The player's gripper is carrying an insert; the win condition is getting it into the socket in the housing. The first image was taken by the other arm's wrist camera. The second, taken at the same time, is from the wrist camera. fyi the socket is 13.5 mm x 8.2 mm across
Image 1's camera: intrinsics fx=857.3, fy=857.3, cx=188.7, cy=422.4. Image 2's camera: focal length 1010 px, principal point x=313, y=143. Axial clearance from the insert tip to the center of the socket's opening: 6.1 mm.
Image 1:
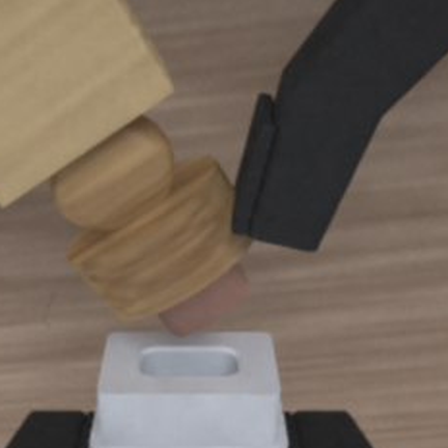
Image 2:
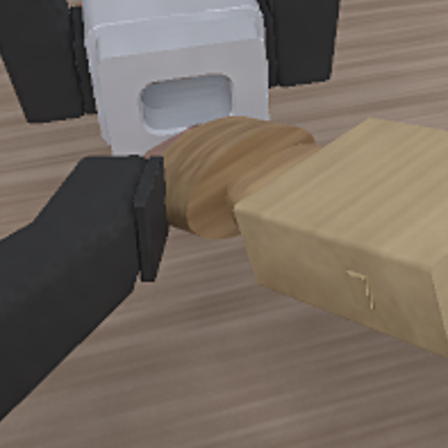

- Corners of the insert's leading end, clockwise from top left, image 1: x=169, y=312, x=241, y=268, x=253, y=296, x=177, y=341

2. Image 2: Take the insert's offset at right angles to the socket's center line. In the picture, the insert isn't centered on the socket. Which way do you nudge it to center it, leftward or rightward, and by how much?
Rightward, 3 mm

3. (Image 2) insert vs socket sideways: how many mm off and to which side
3 mm, left
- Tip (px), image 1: x=209, y=304

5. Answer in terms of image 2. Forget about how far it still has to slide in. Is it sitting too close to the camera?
No

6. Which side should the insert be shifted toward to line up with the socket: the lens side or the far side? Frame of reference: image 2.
the lens side
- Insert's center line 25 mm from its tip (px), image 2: x=286, y=189
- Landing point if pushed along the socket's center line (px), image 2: x=172, y=139
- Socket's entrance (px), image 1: x=189, y=361

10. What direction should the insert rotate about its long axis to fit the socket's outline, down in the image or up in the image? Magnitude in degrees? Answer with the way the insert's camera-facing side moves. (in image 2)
Up, 7.3°

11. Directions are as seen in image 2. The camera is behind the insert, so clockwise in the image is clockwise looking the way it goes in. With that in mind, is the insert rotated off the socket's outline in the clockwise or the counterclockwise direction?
It's rotated off in the counterclockwise direction.
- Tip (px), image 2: x=177, y=160

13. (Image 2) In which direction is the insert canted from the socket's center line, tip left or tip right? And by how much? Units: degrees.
Left, 31.5°

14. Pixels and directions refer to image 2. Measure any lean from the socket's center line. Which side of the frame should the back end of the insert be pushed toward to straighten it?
Left
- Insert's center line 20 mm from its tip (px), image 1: x=133, y=200
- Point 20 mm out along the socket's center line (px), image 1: x=189, y=222
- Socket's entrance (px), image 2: x=187, y=104

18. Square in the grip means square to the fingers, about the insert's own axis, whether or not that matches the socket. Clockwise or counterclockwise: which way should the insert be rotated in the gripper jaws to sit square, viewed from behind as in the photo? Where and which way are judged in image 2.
Clockwise

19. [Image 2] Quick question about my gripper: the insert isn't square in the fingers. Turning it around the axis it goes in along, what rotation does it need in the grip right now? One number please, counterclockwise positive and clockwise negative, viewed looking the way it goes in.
-17.7°
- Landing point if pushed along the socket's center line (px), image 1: x=209, y=343
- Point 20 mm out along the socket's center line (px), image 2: x=205, y=177

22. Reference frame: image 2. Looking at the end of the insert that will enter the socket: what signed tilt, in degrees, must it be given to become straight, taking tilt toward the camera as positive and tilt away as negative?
14.4°

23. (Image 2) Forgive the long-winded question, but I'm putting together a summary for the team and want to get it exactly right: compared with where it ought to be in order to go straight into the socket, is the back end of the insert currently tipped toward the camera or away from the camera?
Toward
